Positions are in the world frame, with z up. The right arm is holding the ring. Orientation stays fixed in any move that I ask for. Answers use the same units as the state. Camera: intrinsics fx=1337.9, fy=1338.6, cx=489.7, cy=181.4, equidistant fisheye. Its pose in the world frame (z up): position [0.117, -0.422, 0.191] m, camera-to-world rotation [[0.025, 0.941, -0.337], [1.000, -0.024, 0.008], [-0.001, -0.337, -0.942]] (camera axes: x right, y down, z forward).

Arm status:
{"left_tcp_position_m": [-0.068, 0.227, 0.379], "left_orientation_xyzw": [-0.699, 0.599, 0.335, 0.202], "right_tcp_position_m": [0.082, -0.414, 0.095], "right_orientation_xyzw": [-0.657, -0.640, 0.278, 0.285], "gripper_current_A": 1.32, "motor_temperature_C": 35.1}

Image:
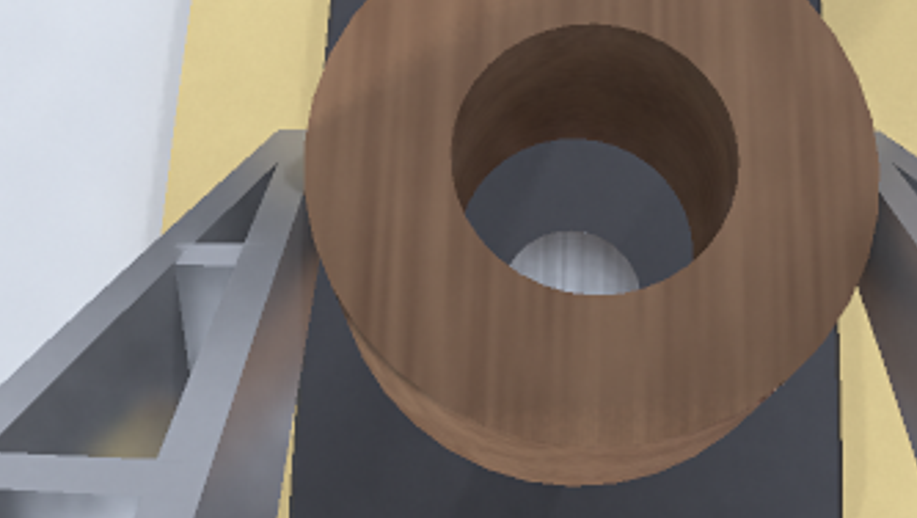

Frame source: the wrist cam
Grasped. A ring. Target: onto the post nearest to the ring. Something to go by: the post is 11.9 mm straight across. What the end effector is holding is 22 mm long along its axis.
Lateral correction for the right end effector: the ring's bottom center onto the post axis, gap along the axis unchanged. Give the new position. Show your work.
Now at [0.082, -0.414, 0.095]
Move by [0.003, 0.000, 0.000]
x: 0.082 + 0.003 = 0.085
y: -0.414 + 0.000 = -0.414
z: 0.095 + 0.000 = 0.095
So: [0.085, -0.414, 0.095]
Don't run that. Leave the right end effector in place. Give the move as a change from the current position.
[0.000, 0.000, 0.000]
